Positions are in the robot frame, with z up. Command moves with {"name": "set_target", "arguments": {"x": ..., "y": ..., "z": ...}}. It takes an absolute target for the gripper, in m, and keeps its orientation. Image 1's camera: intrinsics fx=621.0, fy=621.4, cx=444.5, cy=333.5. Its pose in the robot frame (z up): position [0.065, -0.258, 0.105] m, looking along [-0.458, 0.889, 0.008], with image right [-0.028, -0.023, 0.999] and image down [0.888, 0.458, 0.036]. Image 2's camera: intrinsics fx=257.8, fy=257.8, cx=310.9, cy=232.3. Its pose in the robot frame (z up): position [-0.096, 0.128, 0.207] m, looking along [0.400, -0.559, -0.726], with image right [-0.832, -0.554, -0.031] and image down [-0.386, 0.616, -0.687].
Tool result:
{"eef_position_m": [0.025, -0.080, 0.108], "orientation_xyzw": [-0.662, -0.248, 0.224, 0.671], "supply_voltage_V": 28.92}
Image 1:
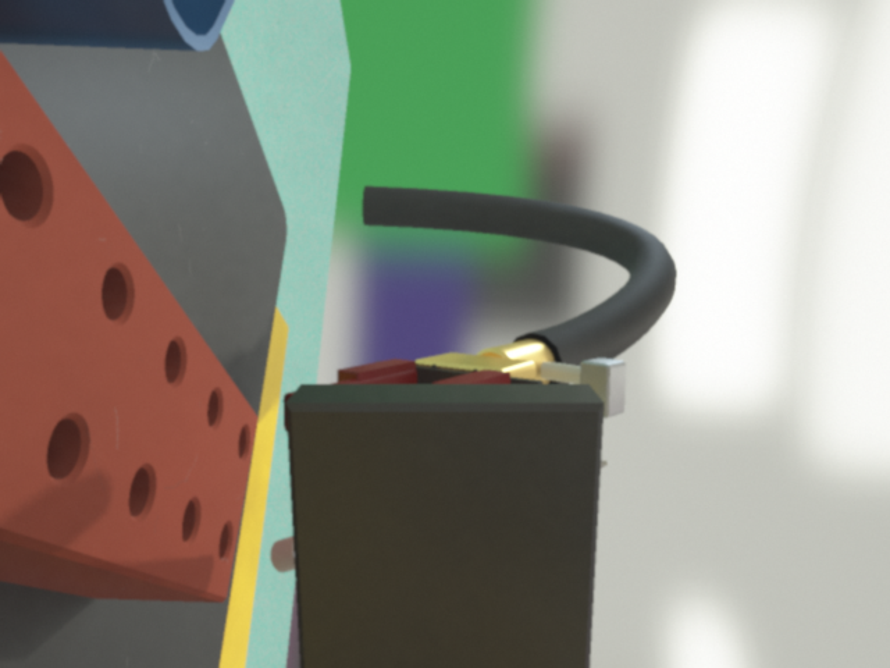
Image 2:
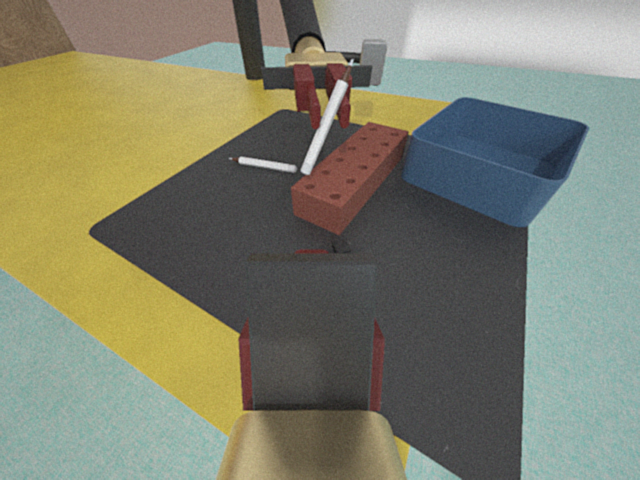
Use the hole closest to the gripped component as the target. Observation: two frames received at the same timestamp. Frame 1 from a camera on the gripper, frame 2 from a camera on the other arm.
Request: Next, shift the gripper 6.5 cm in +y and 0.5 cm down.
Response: {"name": "set_target", "arguments": {"x": 0.025, "y": -0.015, "z": 0.103}}
